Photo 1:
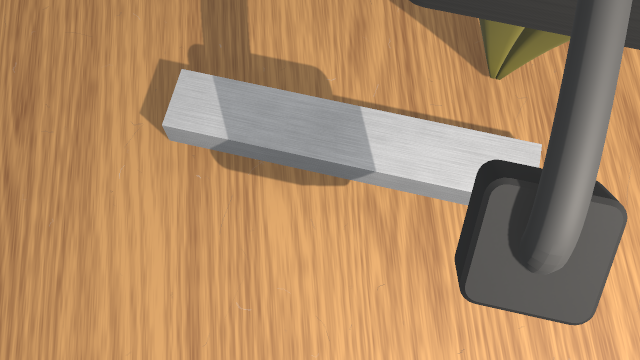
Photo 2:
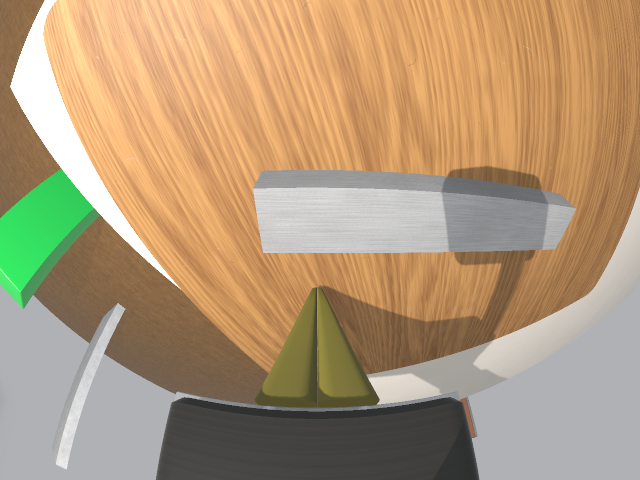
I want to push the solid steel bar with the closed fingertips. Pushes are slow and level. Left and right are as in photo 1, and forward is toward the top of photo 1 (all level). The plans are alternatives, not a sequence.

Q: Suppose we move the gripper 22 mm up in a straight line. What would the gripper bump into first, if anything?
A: Nothing

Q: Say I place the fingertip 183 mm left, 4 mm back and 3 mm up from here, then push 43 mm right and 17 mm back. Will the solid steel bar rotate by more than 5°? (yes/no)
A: no

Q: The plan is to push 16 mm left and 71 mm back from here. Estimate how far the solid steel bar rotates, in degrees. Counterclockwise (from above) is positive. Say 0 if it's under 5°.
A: -18

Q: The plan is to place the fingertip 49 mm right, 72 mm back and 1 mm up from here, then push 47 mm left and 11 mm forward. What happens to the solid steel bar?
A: It slides along with almost no turn.

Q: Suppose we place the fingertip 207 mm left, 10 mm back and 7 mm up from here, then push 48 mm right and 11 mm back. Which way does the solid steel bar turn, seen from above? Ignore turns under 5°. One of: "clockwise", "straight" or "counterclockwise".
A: straight

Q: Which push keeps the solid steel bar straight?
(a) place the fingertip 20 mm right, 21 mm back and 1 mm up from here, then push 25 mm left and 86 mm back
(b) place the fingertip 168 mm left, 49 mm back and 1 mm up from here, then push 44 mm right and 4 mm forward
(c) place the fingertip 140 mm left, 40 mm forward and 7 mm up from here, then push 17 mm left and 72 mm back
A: (b)

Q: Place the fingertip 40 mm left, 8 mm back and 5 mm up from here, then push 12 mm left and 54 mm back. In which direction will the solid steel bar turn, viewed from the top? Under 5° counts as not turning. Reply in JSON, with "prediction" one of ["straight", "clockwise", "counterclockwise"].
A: {"prediction": "clockwise"}

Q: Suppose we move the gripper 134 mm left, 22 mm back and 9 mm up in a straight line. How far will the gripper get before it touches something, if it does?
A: About 99 mm
